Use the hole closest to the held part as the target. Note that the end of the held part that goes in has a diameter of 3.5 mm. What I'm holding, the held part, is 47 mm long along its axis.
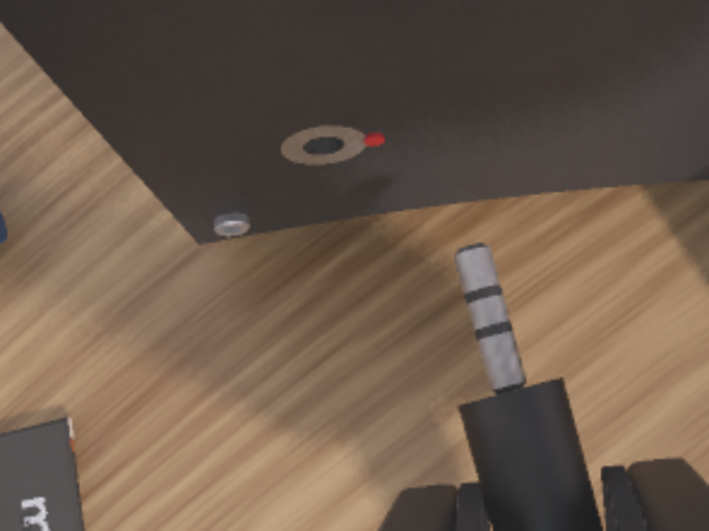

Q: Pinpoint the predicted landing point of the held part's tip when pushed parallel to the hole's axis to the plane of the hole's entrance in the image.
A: (455, 128)
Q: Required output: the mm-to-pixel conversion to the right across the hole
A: 10.4
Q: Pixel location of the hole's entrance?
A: (323, 145)
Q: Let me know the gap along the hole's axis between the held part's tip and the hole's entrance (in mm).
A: 12.5
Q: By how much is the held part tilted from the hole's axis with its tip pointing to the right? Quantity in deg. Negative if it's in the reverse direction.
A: -9
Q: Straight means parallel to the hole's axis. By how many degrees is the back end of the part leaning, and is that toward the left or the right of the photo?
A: 9°, toward the right.
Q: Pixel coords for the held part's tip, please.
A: (470, 246)
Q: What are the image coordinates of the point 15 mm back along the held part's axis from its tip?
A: (513, 401)
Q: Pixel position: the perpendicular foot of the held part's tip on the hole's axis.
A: (334, 264)
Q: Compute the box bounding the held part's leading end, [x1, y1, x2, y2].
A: [457, 242, 483, 250]
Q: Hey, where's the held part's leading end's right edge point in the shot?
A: (483, 243)
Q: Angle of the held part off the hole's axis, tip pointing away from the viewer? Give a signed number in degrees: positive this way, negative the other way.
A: -11
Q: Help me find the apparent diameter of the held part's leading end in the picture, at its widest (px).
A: 26
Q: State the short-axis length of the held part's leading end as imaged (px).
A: 4
